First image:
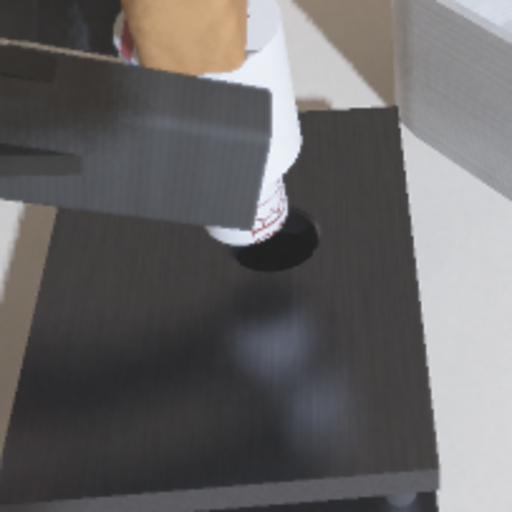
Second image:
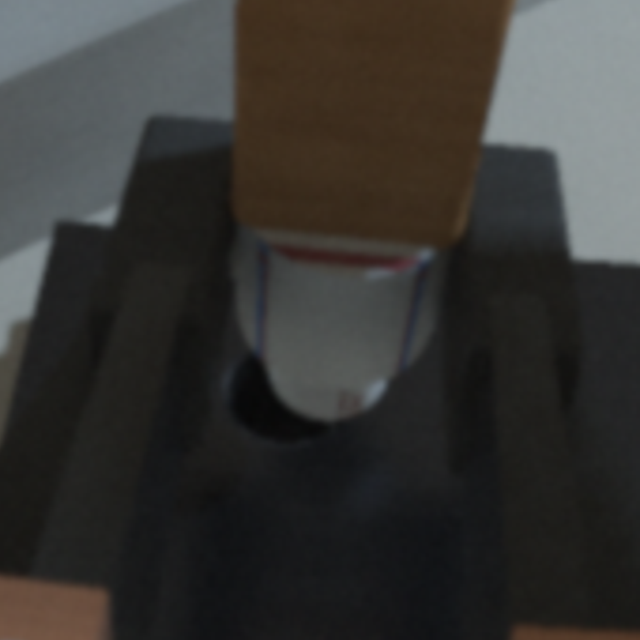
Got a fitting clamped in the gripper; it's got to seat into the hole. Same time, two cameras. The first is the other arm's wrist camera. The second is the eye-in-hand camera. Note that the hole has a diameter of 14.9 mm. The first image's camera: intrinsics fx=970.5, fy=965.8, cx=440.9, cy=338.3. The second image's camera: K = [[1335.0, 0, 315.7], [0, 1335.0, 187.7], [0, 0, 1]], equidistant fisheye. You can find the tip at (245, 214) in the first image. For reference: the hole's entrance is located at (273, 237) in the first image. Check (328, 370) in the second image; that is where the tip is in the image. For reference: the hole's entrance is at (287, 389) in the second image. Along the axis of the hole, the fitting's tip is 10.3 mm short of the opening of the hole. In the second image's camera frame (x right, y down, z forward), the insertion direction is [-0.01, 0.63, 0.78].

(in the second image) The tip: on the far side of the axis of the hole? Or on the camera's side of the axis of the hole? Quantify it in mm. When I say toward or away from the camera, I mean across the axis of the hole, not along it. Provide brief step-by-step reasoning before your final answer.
The second image: tip at (328, 370), hole at (287, 389)
The first image: tip at (245, 214), hole at (273, 237)
Let g be the gap along the axis, d the offset away from the second image's camera, and s the offset to the right in the second image
s ≈ 4.9 mm
In the second image it looks 2.1 mm out along the axis: 0.51 g + 0.86 d - 0.02 s = 2.1
In the first image it looks 4.2 mm out along the axis: 0.73 g - 0.03 d - 0.69 s = 4.2
Solving: g = 10.2 mm, d = -3.5 mm
Answer: 3.5 mm to the camera's side
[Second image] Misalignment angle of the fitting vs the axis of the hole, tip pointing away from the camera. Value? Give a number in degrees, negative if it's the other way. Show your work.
Tip at (328, 370)
50 mm back along its center line: (363, 77)
If it were straight, that would be at (335, 67)
The difference has a component of 10.0 px towards the camera
At about 8.36 px/mm, that's 10.0 / 8.36 = 1.2 mm
Its top leans asin(1.2 / 50) = 1° that way, so its tip points away from the camera
Answer: 1
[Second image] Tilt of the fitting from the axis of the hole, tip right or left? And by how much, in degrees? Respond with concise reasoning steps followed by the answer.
Tip at (328, 370)
50 mm back along its center line: (363, 77)
If it were straight, that would be at (335, 67)
The difference has a component of 28.0 px right
At about 11.63 px/mm, that's 28.0 / 11.63 = 2.4 mm
Its top leans asin(2.4 / 50) = 3° that way, so its tip points left
Answer: 3 degrees left
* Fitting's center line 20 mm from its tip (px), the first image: (220, 114)
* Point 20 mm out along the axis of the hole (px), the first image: (256, 143)
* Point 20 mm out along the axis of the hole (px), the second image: (285, 298)
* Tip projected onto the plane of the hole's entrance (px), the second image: (326, 413)
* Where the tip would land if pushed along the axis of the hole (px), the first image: (254, 260)
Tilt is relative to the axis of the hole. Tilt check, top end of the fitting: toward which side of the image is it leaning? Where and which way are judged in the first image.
Left
